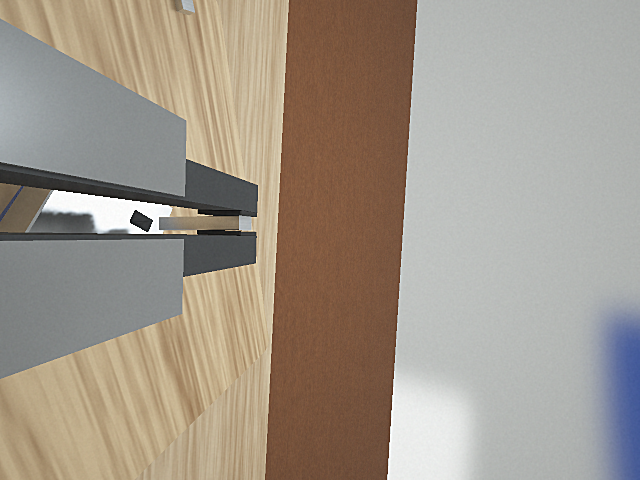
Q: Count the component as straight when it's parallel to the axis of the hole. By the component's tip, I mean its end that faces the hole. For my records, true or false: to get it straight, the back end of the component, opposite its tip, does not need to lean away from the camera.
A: True
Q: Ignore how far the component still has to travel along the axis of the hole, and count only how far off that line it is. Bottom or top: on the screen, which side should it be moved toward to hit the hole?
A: top
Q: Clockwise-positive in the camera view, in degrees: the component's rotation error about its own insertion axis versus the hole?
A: -27°
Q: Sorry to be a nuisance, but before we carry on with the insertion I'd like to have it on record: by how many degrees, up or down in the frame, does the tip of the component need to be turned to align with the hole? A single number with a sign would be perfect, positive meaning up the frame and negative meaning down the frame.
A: -4°
